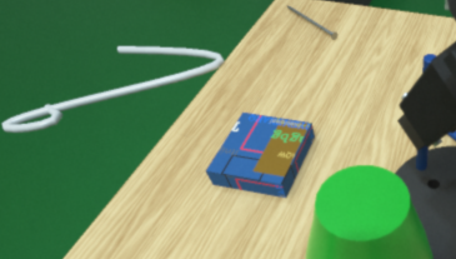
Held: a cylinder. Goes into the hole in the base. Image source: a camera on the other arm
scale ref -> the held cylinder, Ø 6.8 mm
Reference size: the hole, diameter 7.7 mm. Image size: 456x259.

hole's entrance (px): [433, 184]
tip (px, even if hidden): [421, 166]
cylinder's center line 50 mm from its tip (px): [426, 100]
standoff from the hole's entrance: 9 mm

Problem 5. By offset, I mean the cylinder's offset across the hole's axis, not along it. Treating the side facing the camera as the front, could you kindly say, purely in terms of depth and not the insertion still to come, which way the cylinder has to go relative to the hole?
Toward the front

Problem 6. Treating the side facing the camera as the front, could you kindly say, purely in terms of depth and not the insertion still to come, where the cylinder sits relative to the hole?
Behind it

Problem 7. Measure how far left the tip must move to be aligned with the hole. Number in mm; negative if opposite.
-8

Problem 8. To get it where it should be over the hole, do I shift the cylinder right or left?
right

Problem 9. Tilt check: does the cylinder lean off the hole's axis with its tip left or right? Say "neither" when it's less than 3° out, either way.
neither

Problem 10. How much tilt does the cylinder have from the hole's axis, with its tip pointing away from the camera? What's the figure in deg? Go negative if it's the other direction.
0.3
